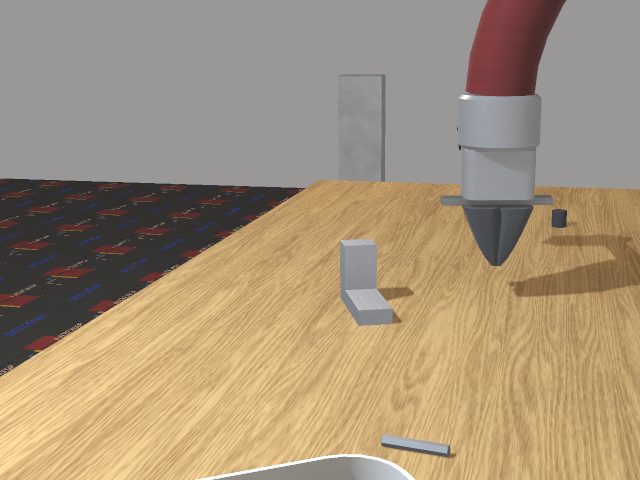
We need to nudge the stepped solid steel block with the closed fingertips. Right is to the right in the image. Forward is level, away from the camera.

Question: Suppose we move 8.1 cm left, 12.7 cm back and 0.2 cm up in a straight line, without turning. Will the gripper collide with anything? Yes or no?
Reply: No
